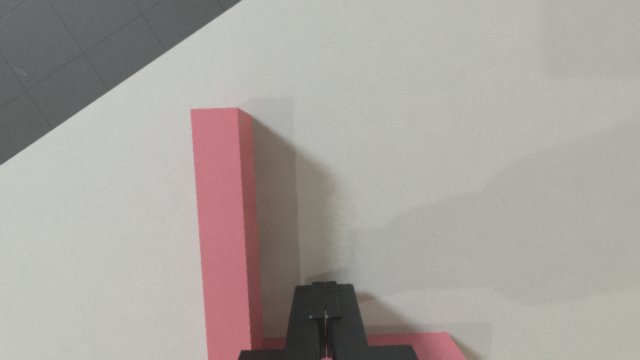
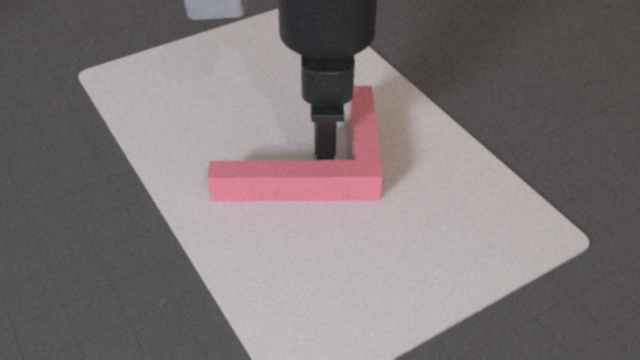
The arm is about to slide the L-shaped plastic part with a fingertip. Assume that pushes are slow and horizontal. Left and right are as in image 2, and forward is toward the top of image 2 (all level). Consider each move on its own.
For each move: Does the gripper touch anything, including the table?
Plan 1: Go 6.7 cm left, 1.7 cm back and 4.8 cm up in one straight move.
No.
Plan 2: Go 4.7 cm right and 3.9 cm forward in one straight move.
Yes.
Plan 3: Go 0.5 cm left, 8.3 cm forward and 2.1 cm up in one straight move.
No.
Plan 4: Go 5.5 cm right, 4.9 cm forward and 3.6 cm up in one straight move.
Yes.
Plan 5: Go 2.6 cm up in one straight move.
No.
